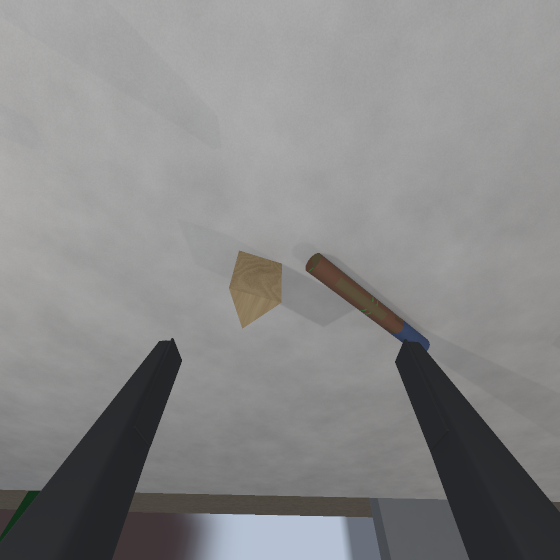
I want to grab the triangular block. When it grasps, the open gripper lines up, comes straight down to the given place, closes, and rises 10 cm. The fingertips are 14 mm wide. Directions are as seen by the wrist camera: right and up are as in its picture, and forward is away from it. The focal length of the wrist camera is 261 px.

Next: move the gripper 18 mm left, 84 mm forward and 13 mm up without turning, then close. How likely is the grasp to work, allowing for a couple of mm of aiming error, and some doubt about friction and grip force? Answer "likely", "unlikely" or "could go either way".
could go either way

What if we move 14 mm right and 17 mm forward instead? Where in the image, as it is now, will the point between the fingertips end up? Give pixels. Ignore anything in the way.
(317, 340)

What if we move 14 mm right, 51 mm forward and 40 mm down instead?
(308, 393)
